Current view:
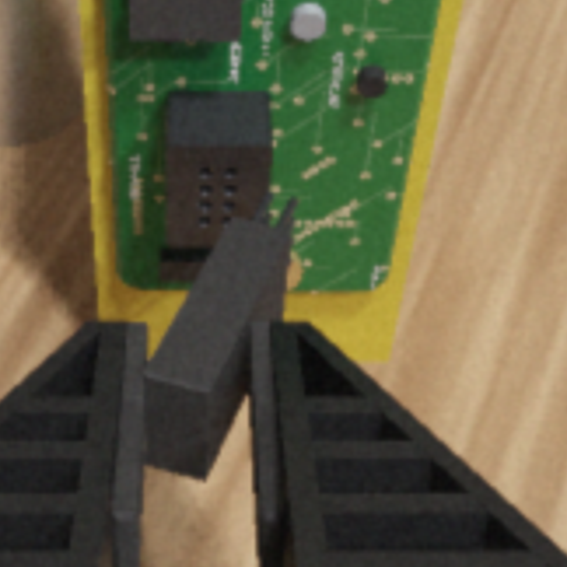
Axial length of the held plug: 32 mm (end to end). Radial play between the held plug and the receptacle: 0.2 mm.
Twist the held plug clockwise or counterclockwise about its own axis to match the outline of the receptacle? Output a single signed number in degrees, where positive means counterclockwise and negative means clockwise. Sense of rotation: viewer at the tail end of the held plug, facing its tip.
-1
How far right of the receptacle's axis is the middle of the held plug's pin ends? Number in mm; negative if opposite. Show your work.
Tip at (279, 228), receptacle at (217, 198)
Gap along the axis ≈ 4.6 mm
Pushed straight in, it lands at (277, 195)
Its miss has a component of 60.1 px right
Scale that way ≈ 9.52 px/mm
Offset = 60.1 / 9.52 = 6.3 mm
Answer: 6.3
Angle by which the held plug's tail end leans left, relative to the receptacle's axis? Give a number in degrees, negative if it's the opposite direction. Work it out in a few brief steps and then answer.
Tip at (279, 228)
30 mm back along its center line: (180, 418)
If it were straight, that would be at (291, 484)
The difference has a component of 108.8 px left
At about 11.39 px/mm, that's 108.8 / 11.39 = 9.6 mm
Its tail end leans asin(9.6 / 30) = 19° that way, so its tip points right
Answer: 19
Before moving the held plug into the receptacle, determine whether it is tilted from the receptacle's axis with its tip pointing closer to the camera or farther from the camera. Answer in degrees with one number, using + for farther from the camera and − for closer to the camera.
15
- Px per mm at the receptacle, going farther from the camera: 6.3
